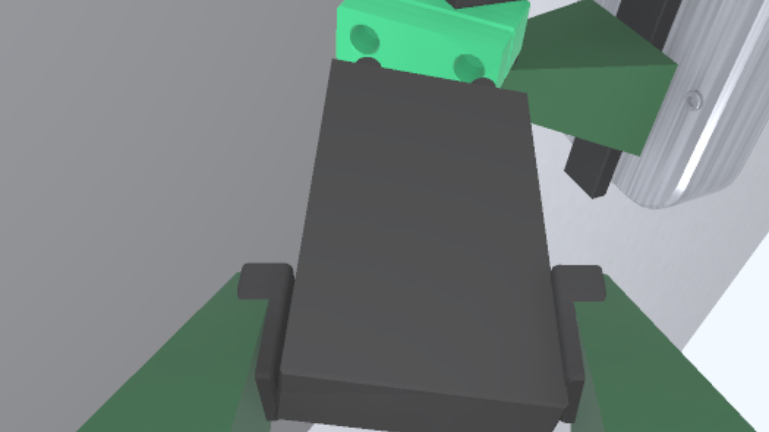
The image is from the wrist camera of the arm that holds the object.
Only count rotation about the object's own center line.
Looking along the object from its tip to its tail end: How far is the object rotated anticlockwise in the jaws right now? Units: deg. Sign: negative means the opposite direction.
+11.5
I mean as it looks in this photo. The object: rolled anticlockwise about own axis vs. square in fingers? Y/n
no
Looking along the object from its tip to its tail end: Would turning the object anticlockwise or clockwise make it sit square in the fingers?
clockwise
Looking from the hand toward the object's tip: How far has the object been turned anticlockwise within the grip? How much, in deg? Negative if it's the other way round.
-11.5
